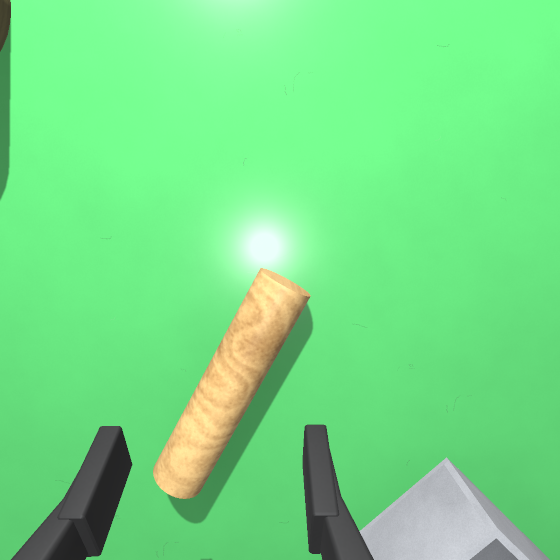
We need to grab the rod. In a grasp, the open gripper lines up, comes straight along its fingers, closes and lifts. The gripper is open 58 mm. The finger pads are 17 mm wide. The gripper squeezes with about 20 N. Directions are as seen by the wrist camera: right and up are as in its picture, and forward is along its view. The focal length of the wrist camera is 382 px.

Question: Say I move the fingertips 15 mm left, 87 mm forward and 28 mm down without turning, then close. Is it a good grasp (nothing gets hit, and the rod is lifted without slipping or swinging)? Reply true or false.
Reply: false

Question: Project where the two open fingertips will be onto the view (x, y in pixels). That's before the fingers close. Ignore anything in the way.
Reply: (163, 427) and (267, 426)

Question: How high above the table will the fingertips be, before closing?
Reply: 24 mm

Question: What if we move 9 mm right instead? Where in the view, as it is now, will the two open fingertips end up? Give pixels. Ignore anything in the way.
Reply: (155, 445) and (331, 444)

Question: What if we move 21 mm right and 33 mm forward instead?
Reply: (208, 411) and (347, 410)
